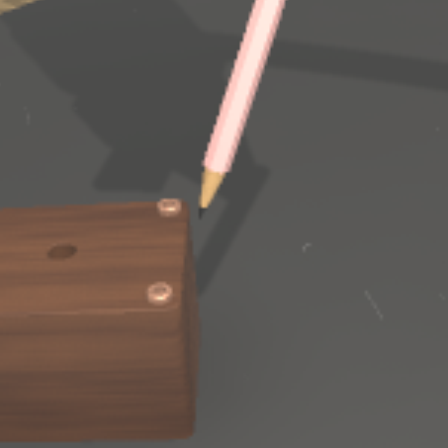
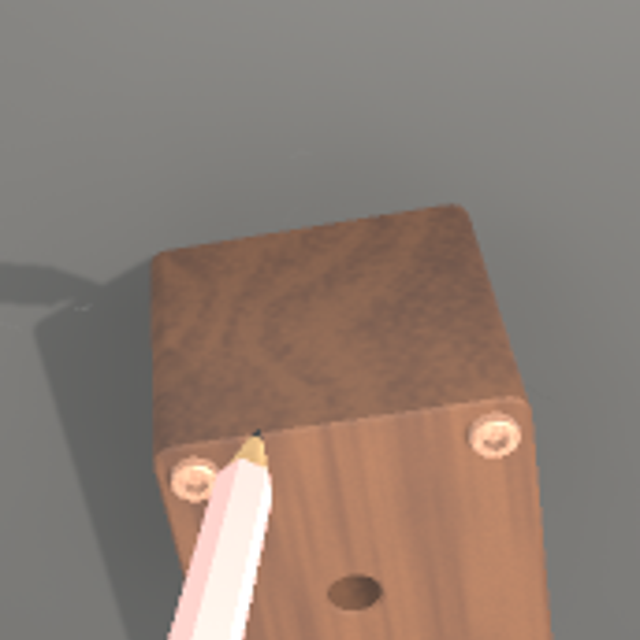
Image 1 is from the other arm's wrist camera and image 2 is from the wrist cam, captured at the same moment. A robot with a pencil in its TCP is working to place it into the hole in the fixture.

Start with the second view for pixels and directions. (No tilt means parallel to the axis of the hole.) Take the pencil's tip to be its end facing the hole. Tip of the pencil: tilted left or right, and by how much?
Right by 7°
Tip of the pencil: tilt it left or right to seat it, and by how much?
Left by 7°
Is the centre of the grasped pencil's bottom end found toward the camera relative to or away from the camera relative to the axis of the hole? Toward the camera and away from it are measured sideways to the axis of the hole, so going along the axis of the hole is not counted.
toward
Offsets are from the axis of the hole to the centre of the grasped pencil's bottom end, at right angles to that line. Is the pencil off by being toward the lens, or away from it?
Toward the lens, 38.0 mm.
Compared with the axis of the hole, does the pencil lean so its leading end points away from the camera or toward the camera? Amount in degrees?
away, 20°
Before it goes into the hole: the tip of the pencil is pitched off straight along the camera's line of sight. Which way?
Away from the lens
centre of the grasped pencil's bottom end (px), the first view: [199, 218]
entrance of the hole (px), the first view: [61, 250]
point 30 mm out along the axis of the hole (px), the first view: [44, 157]
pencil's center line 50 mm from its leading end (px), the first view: [253, 54]
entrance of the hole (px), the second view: [354, 595]
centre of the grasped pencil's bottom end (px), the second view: [258, 431]
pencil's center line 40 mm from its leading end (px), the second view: [221, 579]
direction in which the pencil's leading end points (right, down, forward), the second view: [0.18, -0.22, 0.96]
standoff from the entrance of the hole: 3.1 mm
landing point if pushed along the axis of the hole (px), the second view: [256, 415]
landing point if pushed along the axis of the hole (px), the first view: [200, 227]
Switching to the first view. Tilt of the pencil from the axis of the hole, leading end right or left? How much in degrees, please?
left, 21°
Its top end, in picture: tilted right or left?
right
